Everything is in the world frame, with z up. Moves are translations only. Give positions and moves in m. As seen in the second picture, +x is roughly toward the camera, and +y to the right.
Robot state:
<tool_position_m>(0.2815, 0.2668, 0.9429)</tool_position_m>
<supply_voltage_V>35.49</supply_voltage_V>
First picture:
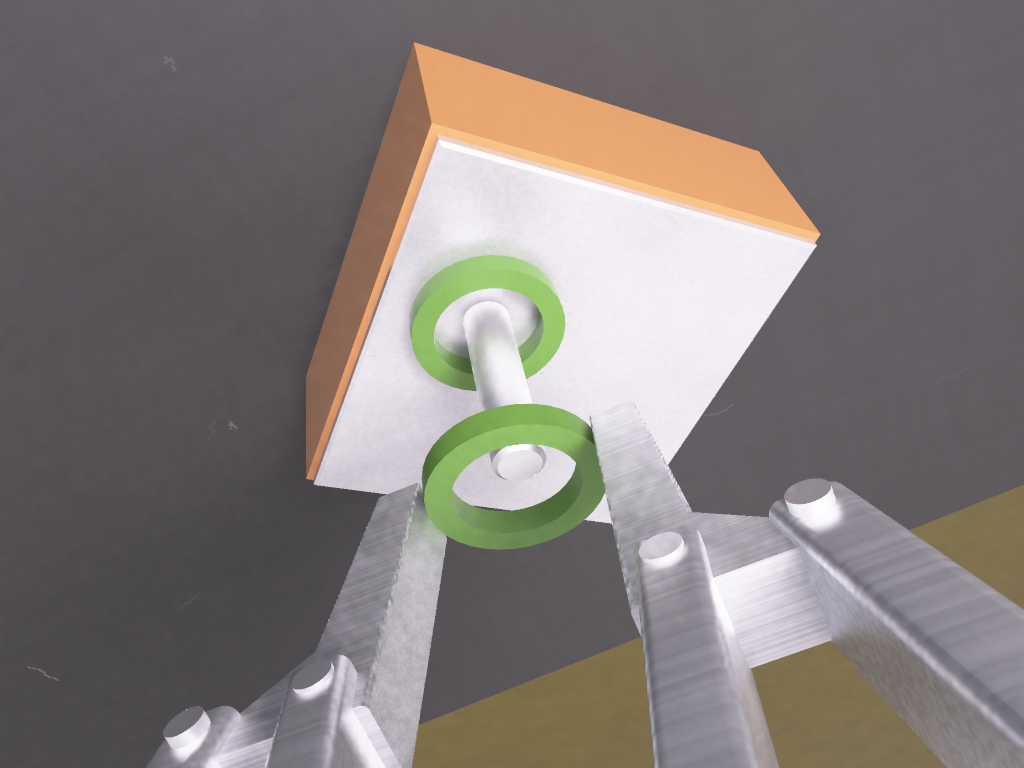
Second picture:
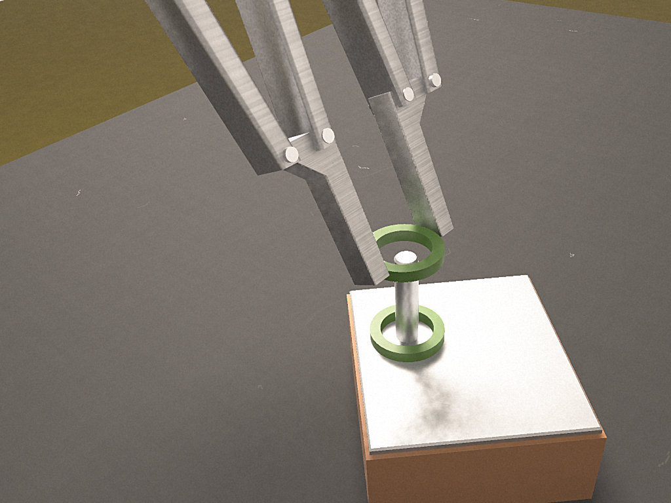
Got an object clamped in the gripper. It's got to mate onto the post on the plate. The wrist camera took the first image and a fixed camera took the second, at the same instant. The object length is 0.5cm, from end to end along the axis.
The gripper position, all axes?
(0.2815, 0.2668, 0.9429)
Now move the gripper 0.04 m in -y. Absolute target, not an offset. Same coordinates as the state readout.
(0.2815, 0.2268, 0.9429)
